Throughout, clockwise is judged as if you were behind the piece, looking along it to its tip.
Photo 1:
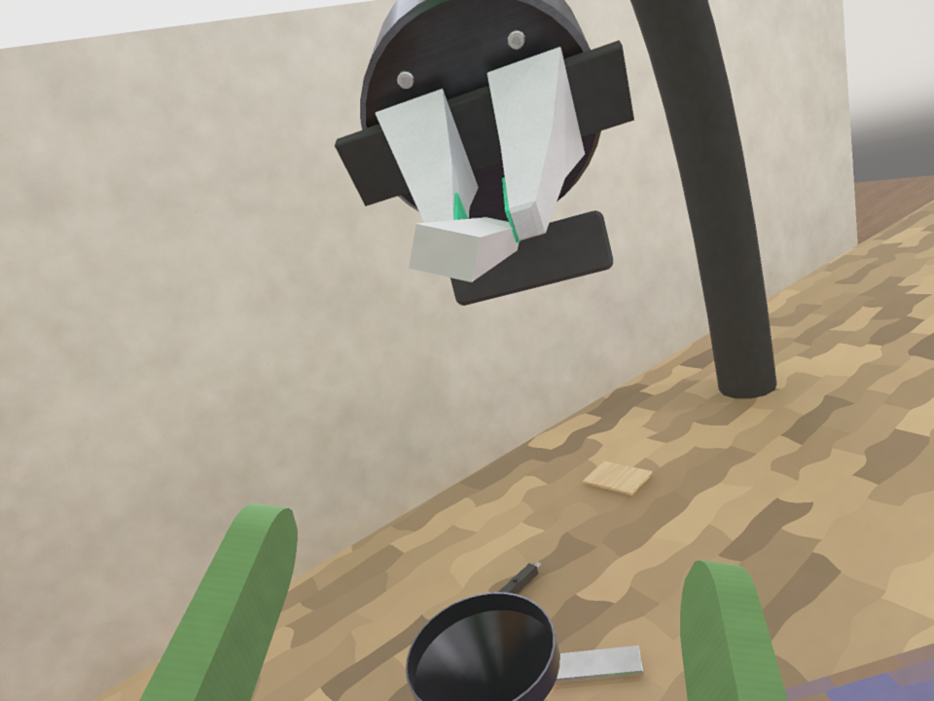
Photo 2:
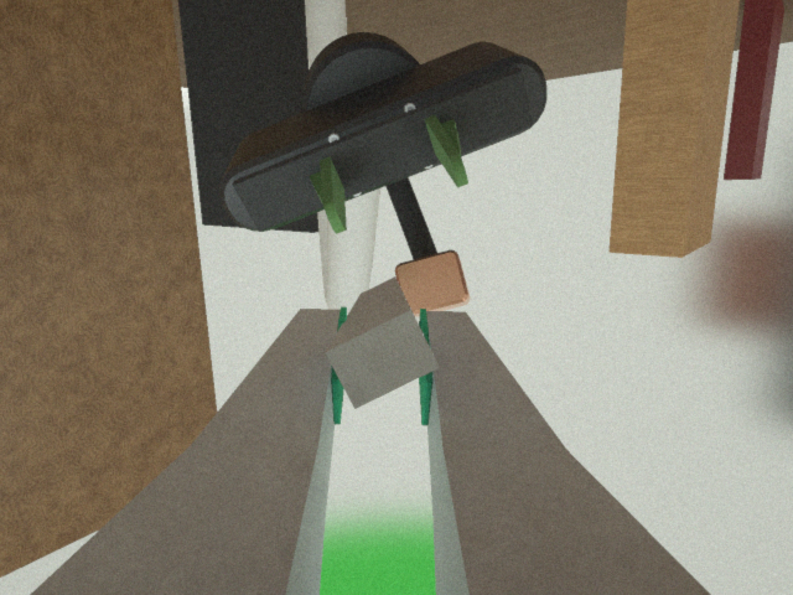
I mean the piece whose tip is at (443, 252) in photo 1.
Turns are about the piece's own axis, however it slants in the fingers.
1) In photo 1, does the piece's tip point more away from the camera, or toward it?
toward
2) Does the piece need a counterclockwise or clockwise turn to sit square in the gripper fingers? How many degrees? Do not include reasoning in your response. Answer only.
clockwise, 28°
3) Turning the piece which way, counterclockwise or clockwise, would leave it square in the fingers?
clockwise
